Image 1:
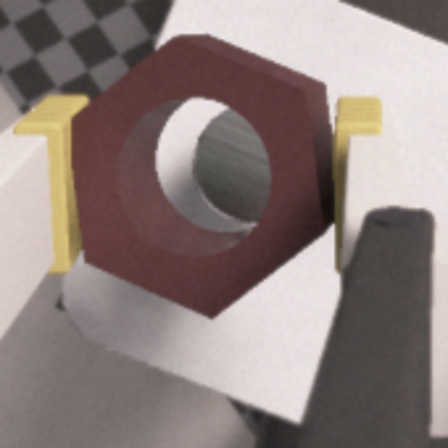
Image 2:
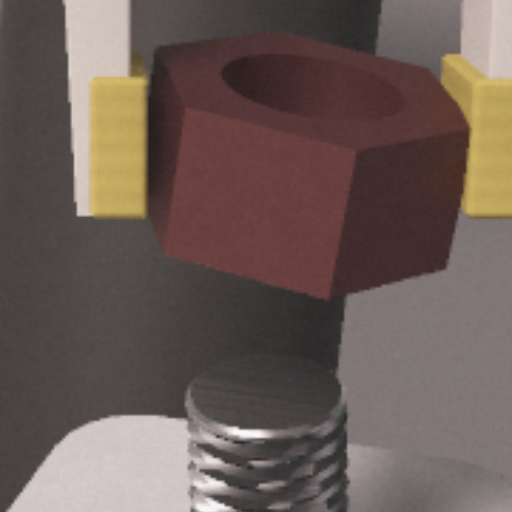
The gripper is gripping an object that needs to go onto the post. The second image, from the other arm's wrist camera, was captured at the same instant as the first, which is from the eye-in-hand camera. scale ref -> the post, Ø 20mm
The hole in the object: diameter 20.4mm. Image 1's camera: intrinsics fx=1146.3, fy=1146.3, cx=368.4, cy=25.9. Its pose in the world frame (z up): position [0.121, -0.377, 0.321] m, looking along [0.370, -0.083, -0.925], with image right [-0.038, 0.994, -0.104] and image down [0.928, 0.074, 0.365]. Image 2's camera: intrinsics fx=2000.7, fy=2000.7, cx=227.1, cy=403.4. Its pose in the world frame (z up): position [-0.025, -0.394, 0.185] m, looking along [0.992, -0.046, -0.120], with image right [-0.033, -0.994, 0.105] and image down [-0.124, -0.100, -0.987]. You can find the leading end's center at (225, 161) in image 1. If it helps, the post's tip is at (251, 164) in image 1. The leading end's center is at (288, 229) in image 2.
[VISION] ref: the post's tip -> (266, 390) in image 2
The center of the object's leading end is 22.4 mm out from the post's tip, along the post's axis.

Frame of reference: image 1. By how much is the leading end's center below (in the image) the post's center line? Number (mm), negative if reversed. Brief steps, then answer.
Leading end at (225, 161), post at (251, 164)
Gap along the axis ≈ 22.4 mm
Pushed straight on, it lands at (233, 150)
Its miss has a component of 14.2 px toward the top of the picture
Scale that way ≈ 6.16 px/mm
Offset = 14.2 / 6.16 = 2.3 mm
Answer: -2.3
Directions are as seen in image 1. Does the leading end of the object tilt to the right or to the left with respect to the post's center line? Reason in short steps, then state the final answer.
Leading end at (225, 161)
10 mm back along its center line: (207, 170)
If it were straight, that would be at (221, 166)
The difference has a component of 13.7 px to the left
At about 7.47 px/mm, that's 13.7 / 7.47 = 1.8 mm
Its rear end leans asin(1.8 / 10) = 10° that way, so its leading end points to the right
Answer: Right
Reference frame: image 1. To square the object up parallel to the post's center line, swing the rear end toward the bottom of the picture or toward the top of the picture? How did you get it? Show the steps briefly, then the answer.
Leading end at (225, 161)
10 mm back along its center line: (207, 170)
If it were straight, that would be at (221, 166)
The difference has a component of 3.4 px toward the bottom of the picture
At about 7.45 px/mm, that's 3.4 / 7.45 = 0.5 mm
Its rear end leans asin(0.5 / 10) = 3° that way, so its leading end points toward the top of the picture
Answer: Up
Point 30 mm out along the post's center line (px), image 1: (242, 182)
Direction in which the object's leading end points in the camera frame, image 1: [0.12, -0.01, 0.99]
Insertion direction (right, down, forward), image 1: [-0.06, 0.04, 1.00]
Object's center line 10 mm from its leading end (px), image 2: (302, 146)
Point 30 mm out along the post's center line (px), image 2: (259, 160)
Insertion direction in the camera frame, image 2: [0.03, 0.85, 0.52]
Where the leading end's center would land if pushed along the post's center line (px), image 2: (291, 399)
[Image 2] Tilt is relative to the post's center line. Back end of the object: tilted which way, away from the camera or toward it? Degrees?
Away from the camera, 3°
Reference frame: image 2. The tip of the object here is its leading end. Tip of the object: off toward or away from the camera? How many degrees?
Toward, 3°
